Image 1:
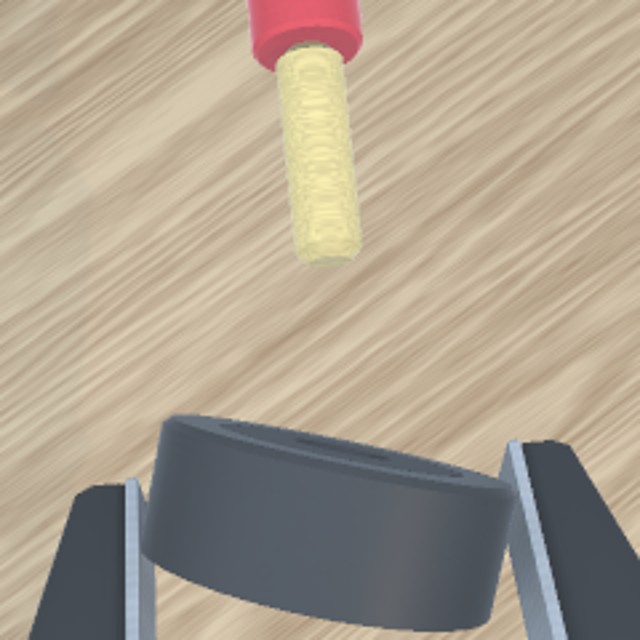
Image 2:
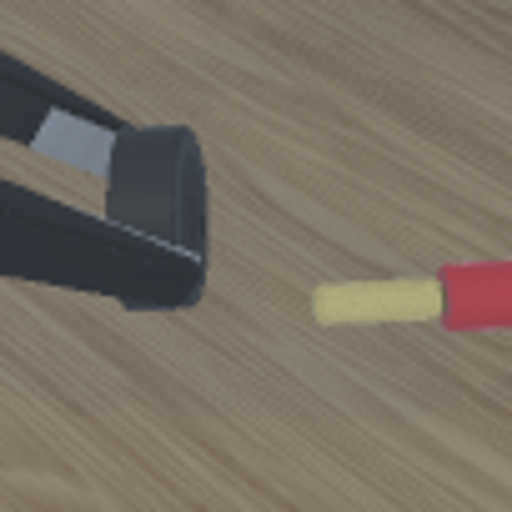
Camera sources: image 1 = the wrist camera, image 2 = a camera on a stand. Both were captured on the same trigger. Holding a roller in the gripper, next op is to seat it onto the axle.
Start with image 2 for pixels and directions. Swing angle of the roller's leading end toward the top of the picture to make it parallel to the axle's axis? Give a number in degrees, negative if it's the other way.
+2
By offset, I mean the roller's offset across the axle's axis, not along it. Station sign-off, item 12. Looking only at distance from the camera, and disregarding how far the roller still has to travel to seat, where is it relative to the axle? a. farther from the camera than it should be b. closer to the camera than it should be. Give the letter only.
b
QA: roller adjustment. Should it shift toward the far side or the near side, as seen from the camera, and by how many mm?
Far side, 9.6 mm
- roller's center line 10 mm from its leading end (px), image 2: [143, 218]
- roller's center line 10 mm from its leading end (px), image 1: [321, 544]
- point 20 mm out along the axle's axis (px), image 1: [346, 421]
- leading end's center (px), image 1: [341, 449]
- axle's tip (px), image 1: [329, 261]
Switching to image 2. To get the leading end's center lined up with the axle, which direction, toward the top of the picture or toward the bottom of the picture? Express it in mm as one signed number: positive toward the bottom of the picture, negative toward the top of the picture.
+18.7
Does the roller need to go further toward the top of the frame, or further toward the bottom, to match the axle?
Further toward the bottom
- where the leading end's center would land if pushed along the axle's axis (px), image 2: [315, 210]
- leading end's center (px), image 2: [192, 217]
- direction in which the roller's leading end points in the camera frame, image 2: [0.97, -0.04, -0.25]
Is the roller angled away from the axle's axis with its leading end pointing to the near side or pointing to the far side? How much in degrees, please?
near side, 19°
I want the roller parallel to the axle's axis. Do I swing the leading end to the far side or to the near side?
far side
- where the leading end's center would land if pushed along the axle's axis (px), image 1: [317, 209]
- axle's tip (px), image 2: [313, 305]
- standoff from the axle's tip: 24.8 mm
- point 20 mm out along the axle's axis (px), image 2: [215, 310]
